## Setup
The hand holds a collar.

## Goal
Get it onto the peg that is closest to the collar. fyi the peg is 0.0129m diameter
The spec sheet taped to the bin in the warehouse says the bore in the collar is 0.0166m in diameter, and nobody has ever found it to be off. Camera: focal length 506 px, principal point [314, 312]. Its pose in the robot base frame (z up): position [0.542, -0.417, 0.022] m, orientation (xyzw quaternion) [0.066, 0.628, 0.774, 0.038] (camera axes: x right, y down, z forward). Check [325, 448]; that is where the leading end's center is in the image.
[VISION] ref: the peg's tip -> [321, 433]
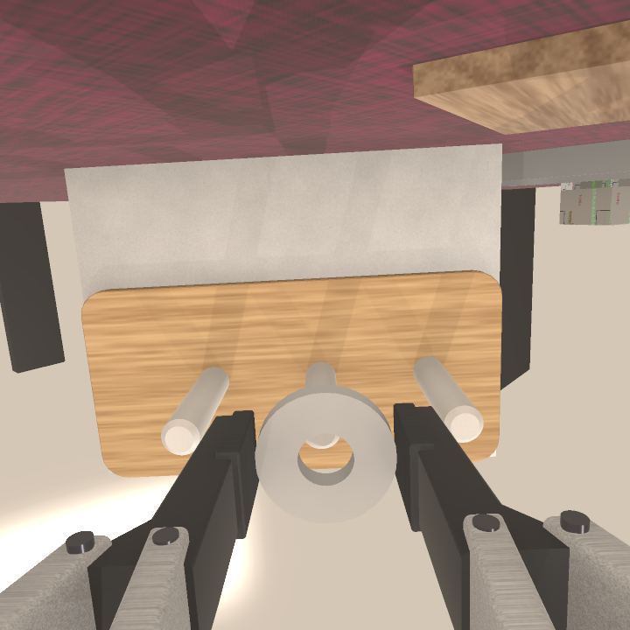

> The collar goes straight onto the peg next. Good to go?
Yes. It's lined up and straight, so push it straight on.
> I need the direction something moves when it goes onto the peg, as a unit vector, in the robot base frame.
[0.13, 0.99, 0.00]
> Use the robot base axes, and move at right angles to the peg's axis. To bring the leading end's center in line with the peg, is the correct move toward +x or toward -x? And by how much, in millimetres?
1 mm +x
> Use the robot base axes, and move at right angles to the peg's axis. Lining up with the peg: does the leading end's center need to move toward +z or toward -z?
-z
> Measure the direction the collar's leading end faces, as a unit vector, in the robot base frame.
[0.13, 0.99, 0.00]
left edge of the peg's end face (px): [307, 433]
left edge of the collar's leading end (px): [258, 449]
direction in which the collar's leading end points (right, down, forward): [0.01, -0.20, 0.98]
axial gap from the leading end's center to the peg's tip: 9 mm
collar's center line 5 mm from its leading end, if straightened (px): [325, 456]
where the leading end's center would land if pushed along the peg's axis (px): [325, 435]
